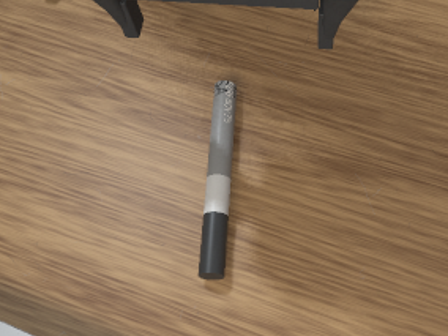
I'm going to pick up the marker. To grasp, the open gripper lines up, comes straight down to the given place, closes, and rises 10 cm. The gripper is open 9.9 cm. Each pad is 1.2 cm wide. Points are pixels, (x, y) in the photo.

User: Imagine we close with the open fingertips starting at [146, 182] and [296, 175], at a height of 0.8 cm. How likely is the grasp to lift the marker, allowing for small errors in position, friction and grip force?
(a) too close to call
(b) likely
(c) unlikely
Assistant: a
